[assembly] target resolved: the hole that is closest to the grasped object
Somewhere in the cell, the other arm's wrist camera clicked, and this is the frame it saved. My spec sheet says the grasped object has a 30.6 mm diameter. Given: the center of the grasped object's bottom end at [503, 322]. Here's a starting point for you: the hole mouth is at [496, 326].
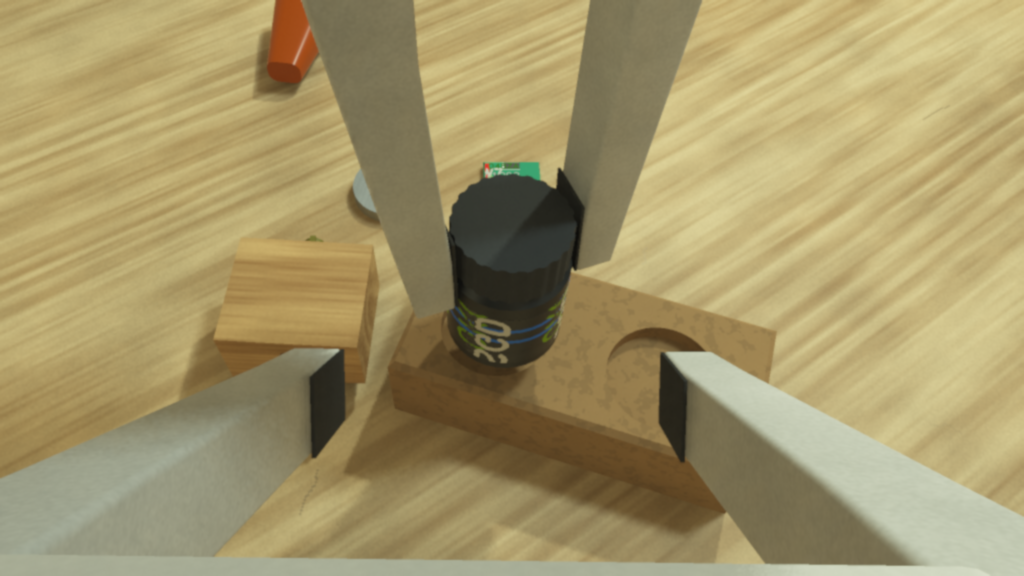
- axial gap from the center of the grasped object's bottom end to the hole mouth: 12.3 mm
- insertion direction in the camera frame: [-0.05, 0.54, 0.84]
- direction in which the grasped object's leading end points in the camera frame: [-0.06, 0.56, 0.82]
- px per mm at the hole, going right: 3.5
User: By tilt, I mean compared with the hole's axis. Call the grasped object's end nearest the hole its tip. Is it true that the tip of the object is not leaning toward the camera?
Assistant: No
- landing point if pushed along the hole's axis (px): [501, 343]
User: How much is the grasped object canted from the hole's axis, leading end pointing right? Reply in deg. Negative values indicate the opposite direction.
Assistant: -1
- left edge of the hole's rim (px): [441, 322]
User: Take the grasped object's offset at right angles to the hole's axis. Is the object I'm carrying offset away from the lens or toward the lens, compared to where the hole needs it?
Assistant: It's offset toward the lens.
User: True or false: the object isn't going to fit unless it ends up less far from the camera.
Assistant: False
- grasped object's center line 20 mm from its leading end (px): [507, 279]
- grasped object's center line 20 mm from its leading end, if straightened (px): [506, 281]
